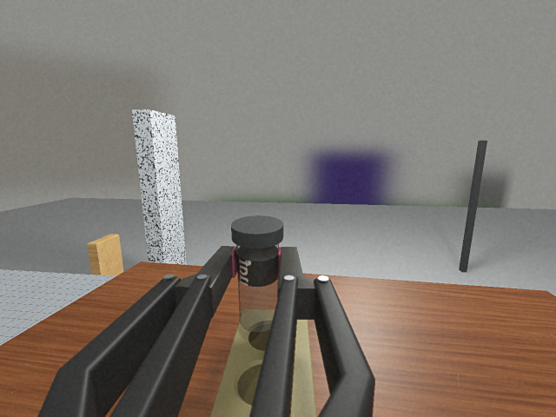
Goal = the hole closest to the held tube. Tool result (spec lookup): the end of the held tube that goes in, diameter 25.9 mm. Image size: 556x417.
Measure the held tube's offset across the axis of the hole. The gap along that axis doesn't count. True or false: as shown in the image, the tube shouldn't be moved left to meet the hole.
True
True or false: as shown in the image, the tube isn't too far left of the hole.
False
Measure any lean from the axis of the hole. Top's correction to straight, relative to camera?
5° away from the camera.
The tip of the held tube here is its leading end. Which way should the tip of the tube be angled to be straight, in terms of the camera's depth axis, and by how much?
Toward the camera, 5°
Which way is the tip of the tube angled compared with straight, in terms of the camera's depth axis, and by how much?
Away from the camera, 5°
